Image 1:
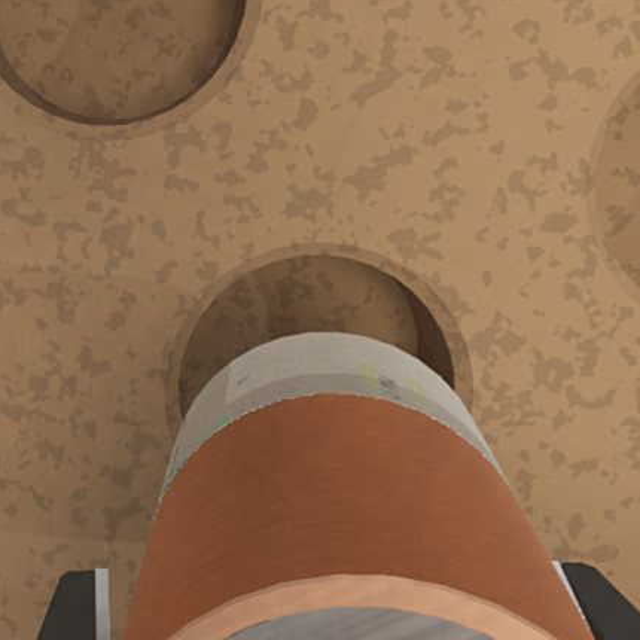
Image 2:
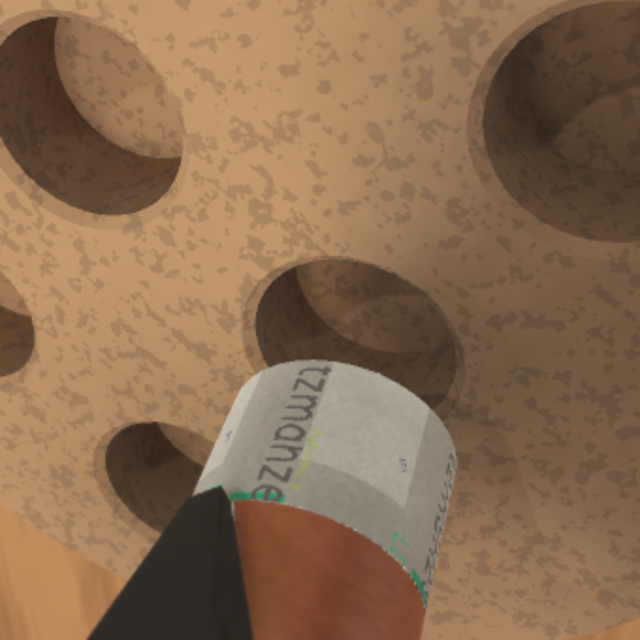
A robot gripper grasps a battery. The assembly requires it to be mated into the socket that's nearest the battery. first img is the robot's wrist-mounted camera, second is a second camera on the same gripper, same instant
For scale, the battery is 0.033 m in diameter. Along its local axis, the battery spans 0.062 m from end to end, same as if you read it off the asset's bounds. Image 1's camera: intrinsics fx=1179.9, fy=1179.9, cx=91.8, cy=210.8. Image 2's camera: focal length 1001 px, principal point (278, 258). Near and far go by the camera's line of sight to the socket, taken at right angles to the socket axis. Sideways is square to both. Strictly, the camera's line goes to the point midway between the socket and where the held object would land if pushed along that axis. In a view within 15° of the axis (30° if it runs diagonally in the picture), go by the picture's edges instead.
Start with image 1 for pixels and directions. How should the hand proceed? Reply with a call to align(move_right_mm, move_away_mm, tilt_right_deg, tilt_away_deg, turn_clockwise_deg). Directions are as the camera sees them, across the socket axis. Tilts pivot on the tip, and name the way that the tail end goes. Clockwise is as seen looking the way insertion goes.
align(3.3, -3.3, 5, 3, 0)
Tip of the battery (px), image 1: (327, 484)
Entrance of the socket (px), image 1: (317, 394)
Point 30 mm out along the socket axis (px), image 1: (360, 478)
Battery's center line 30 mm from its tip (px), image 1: (341, 611)
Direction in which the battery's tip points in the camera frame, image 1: [0.16, -0.12, 0.98]
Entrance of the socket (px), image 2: (349, 353)
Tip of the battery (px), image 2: (342, 441)
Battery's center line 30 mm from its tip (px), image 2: (281, 626)
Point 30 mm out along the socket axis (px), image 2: (287, 487)
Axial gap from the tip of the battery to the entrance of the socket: 19.6 mm
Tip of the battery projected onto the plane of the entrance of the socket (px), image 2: (377, 357)
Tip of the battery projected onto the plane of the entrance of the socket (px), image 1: (303, 428)
